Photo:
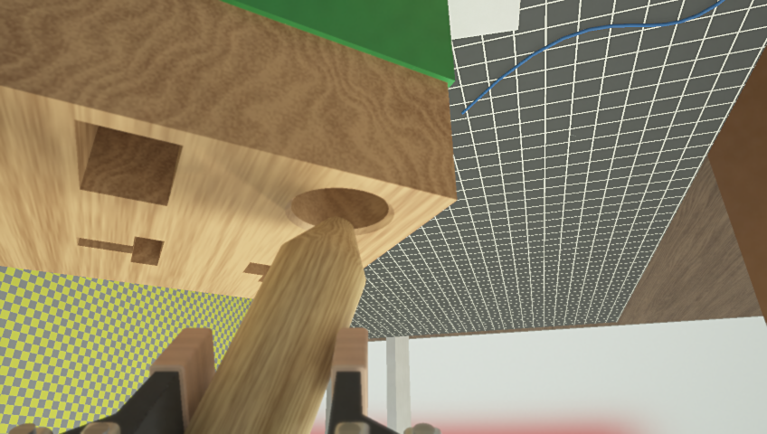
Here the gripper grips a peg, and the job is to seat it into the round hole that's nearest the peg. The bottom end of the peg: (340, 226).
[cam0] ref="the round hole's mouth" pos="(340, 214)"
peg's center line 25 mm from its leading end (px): (315, 282)
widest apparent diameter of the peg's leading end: 29 px
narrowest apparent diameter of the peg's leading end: 16 px
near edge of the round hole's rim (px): (340, 190)
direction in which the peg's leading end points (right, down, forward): [0.29, -0.75, 0.59]
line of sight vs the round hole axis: 64 degrees
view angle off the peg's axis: 56 degrees
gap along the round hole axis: 3.8 mm
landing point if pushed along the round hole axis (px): (340, 217)
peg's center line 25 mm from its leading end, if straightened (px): (338, 291)
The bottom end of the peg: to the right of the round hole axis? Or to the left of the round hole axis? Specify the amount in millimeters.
0.3 mm right
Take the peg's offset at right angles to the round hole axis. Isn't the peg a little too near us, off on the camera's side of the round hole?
No
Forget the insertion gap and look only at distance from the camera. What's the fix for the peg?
Move it toward the camera.
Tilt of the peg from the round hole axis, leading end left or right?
right
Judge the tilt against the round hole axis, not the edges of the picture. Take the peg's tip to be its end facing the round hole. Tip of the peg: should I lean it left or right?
Left.
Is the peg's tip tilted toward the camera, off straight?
No.
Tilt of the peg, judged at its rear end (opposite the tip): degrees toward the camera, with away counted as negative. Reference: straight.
11°
